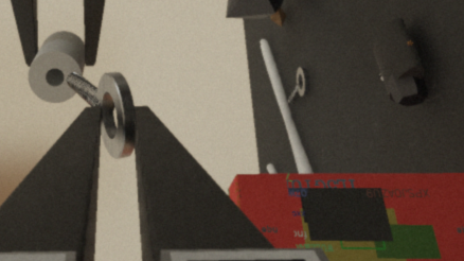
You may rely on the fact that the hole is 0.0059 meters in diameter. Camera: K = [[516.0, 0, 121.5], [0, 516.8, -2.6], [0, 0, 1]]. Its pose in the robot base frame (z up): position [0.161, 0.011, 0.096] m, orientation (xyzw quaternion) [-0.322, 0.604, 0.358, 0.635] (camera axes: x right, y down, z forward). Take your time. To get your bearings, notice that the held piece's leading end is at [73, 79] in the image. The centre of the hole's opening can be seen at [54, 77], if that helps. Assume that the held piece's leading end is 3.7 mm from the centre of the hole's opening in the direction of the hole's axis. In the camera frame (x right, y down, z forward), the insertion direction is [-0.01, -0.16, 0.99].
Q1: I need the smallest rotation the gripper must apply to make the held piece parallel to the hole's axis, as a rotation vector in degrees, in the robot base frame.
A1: [-14, 13, -4]
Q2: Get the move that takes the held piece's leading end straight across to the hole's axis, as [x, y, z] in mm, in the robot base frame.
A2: [-0.5, -0.2, 6.3]
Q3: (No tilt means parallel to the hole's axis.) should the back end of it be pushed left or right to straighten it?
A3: left
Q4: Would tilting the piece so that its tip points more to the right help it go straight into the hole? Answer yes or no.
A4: yes
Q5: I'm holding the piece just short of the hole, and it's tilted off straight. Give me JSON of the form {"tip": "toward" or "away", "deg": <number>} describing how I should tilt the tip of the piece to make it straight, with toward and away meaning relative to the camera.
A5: {"tip": "toward", "deg": 10.7}
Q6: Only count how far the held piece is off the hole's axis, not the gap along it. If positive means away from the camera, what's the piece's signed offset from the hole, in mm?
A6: -2.3 mm
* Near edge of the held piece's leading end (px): [75, 71]
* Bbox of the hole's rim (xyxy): [45, 68, 64, 86]
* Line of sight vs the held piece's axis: 19.7°
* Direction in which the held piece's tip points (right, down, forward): [-0.34, -0.07, 0.94]
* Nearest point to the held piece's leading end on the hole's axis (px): [53, 81]
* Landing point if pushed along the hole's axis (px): [74, 75]
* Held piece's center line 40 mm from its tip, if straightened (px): [60, 134]
